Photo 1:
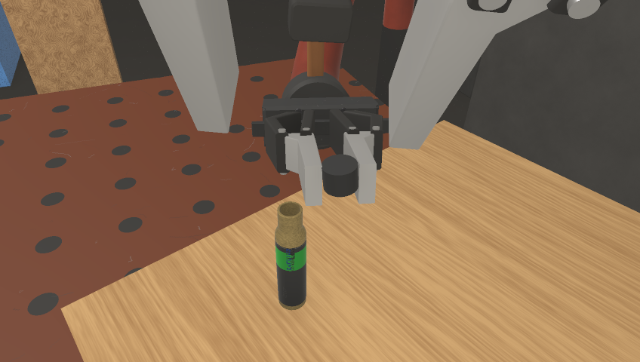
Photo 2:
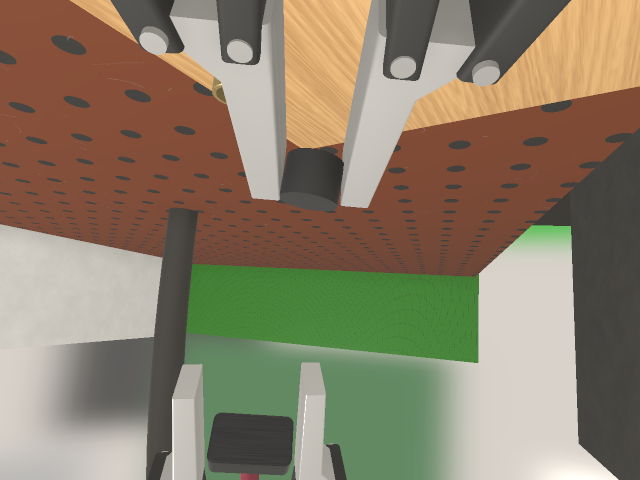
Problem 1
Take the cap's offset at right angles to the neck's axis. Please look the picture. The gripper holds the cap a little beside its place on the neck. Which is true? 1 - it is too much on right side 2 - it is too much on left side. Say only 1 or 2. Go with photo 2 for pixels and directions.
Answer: 1
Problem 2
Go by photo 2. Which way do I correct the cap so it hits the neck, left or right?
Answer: left
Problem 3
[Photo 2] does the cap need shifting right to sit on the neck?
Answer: no
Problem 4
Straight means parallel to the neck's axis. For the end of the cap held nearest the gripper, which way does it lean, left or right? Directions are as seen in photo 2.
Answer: left
